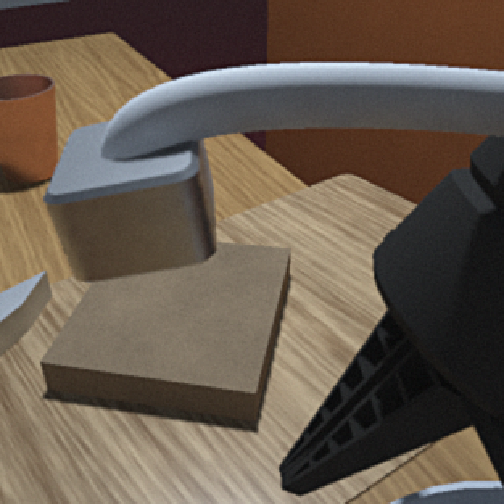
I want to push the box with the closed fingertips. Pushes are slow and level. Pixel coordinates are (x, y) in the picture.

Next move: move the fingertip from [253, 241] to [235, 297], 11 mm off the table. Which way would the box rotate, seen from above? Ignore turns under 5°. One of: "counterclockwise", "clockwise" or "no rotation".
clockwise
